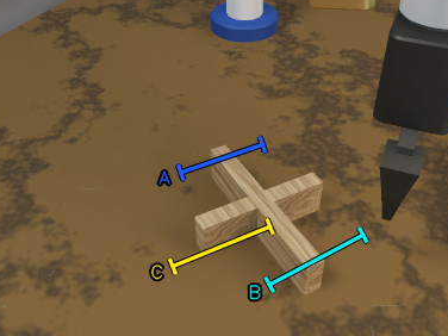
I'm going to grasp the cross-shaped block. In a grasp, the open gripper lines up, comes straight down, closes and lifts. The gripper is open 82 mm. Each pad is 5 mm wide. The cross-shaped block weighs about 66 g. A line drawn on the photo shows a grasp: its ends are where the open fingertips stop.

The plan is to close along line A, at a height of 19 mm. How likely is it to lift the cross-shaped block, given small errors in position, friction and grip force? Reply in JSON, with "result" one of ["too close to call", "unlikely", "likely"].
{"result": "likely"}
